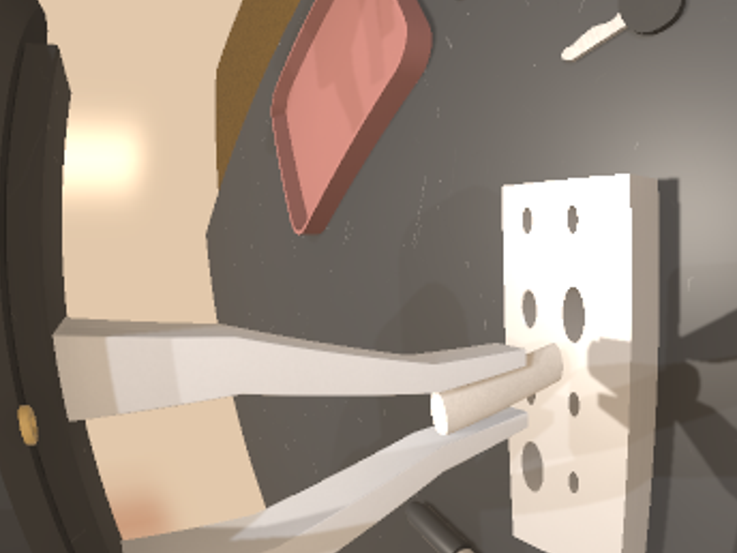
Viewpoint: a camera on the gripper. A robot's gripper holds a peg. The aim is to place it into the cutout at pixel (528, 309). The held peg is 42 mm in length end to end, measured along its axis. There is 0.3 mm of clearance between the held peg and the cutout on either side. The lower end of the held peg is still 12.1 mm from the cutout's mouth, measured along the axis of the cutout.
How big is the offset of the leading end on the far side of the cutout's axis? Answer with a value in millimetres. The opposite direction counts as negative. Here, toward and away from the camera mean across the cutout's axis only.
-16.1

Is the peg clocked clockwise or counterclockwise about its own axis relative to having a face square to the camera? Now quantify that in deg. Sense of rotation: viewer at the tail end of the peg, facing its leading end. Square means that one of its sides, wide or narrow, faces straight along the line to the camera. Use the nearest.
Clockwise, 29 degrees

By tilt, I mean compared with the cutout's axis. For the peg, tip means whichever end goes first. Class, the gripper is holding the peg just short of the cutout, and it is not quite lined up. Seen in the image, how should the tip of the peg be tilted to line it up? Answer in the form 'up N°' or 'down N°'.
down 4°

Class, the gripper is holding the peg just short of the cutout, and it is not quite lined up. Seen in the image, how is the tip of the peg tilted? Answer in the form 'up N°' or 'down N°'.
up 4°

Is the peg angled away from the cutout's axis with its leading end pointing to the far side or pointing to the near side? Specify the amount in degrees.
Near side, 2 degrees
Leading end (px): (556, 362)
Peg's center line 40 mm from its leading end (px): (445, 412)
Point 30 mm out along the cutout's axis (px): (457, 323)
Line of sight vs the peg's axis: 44 degrees
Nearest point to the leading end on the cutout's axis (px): (502, 314)
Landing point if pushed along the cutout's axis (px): (581, 353)
